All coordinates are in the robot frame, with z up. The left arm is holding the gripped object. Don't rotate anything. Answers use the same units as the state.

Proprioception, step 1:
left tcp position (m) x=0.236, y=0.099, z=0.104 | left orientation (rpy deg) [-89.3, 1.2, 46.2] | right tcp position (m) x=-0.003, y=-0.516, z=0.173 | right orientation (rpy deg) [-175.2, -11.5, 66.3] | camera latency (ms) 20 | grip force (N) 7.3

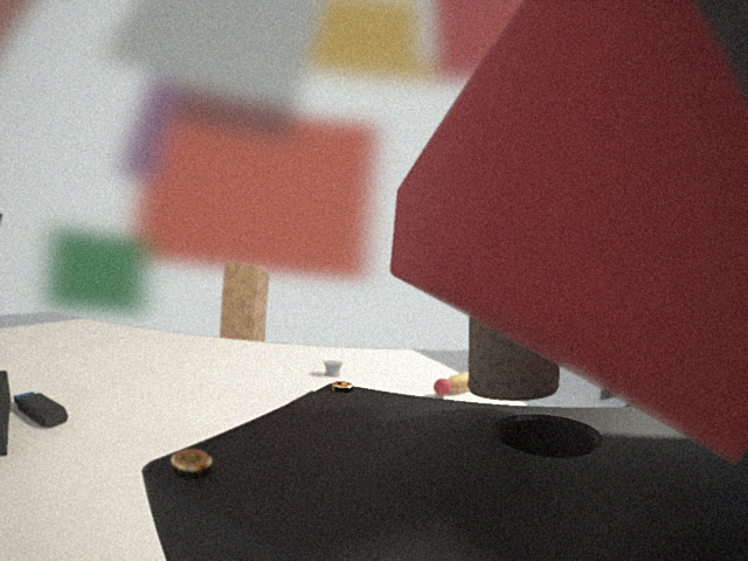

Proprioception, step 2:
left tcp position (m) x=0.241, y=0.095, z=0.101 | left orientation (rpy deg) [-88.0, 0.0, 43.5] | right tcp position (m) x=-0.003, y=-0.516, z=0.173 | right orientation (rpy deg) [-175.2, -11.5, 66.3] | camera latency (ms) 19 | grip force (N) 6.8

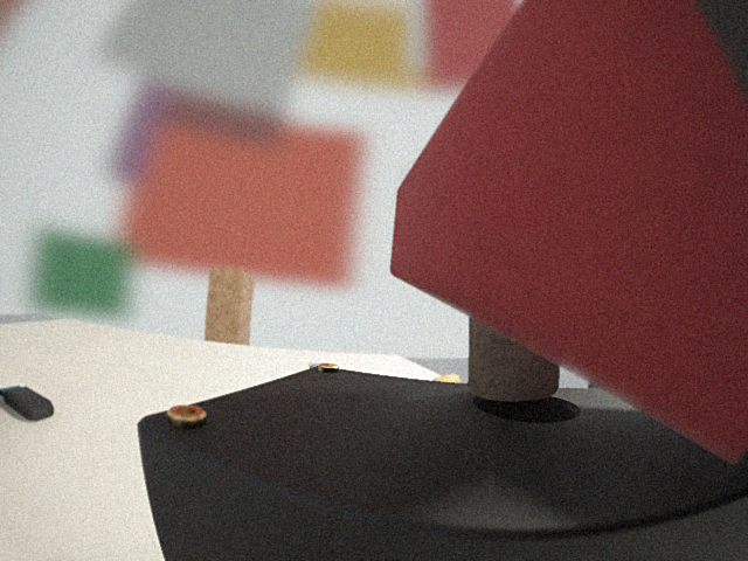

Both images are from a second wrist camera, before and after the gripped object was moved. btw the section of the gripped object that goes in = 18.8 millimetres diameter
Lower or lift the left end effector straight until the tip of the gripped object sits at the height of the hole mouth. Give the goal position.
x=0.241, y=0.095, z=0.099
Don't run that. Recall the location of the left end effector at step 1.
x=0.236, y=0.099, z=0.104
